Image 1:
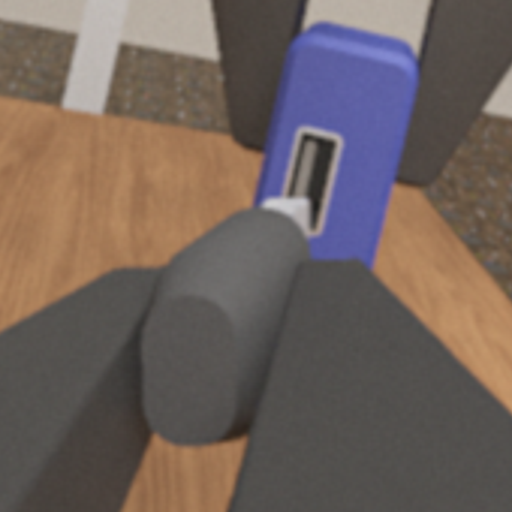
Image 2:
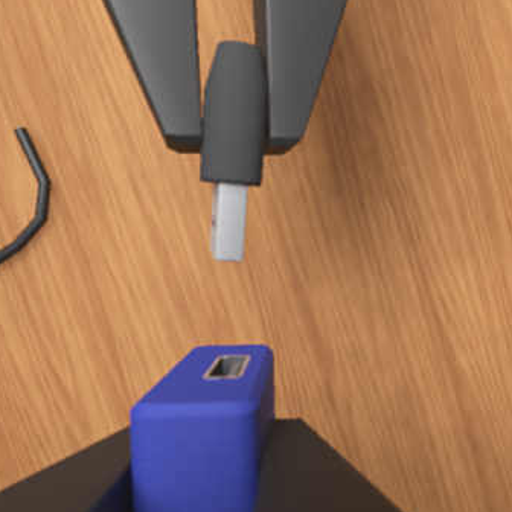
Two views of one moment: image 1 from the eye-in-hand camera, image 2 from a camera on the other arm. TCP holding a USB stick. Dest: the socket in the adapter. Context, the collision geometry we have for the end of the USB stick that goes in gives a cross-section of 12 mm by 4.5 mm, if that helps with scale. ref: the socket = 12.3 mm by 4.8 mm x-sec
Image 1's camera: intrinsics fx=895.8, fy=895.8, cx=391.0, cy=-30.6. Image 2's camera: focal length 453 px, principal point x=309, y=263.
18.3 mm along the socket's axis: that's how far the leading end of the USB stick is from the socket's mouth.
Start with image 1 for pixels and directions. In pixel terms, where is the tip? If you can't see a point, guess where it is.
x=289, y=255
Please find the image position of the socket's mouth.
x=309, y=181
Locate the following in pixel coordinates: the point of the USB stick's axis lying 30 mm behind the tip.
x=202, y=355
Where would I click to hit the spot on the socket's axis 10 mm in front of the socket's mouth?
x=300, y=206
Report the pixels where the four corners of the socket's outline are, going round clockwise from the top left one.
x=301, y=130, x=338, y=139, x=316, y=232, x=280, y=223
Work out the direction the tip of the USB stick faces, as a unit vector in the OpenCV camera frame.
[0.10, 0.07, 0.99]
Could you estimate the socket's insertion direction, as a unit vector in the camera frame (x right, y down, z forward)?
[0.02, -0.05, 1.00]
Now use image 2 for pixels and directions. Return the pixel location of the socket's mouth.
x=228, y=366
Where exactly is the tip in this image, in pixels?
x=225, y=255
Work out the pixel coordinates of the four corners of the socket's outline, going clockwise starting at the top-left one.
x=221, y=357, x=247, y=356, x=237, y=376, x=206, y=377
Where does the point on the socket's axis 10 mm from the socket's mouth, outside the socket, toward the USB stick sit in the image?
x=226, y=306
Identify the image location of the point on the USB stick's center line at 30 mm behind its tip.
x=236, y=71
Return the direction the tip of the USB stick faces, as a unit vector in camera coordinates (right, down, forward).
[-0.09, 0.98, 0.15]
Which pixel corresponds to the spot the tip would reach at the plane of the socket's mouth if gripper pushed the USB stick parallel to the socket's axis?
x=228, y=361
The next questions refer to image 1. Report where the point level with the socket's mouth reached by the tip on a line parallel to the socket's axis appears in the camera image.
x=308, y=202
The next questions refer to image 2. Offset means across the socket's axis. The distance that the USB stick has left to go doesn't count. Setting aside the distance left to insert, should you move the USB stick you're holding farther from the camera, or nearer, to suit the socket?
Nearer
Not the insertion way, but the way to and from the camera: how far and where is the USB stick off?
3 mm too far from the camera
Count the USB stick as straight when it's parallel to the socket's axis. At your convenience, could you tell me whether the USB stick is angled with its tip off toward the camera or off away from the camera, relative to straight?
Away
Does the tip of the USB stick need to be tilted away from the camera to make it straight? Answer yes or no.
no
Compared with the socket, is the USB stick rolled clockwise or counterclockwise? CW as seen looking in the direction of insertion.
counterclockwise
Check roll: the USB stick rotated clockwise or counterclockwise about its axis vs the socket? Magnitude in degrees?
counterclockwise, 16°
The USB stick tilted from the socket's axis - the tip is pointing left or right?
left
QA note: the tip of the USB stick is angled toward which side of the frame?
Left
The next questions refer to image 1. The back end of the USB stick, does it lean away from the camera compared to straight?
No
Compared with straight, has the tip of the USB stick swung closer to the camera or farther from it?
farther
